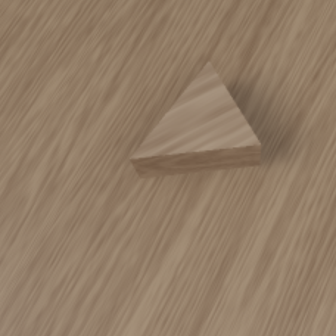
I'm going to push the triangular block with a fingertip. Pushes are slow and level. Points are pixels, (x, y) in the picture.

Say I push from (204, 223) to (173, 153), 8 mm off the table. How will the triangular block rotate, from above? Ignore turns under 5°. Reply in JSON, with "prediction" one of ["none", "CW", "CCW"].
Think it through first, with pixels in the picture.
In the picture, it goes mostly up.
The center of mass is at (202, 132). Projected to the push's height, it's at (203, 138).
The push's line passes left of the center of mass.
Pushing up, left of the center of mass, turns it clockwise.
Answer: {"prediction": "CW"}
